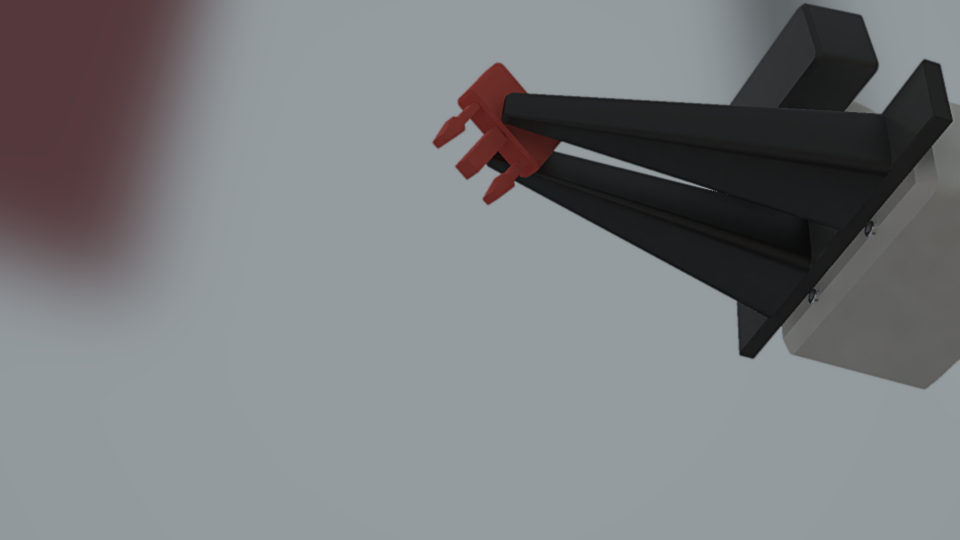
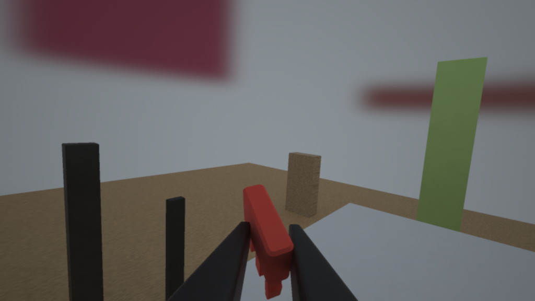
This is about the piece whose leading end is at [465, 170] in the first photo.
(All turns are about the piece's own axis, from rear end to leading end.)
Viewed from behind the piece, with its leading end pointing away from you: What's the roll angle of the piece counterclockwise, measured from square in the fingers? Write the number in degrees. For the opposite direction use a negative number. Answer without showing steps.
23
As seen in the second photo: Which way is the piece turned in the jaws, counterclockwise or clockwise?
counterclockwise
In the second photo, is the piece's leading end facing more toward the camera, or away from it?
away
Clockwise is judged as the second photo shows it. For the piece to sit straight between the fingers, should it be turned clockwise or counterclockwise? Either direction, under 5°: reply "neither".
clockwise
